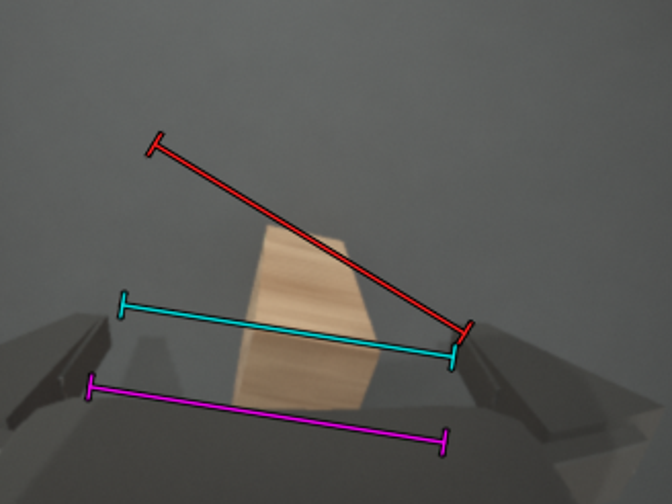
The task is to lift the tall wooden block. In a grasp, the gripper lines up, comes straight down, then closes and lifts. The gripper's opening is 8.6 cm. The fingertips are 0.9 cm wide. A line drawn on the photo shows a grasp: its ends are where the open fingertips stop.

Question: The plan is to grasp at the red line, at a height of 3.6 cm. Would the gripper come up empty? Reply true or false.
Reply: true
